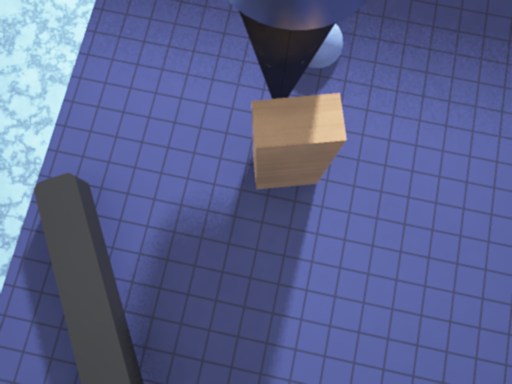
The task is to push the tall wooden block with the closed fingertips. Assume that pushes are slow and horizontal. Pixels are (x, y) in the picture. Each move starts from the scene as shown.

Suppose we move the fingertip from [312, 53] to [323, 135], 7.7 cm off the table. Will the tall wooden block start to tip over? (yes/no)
yes

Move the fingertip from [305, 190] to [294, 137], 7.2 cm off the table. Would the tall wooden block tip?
Yes
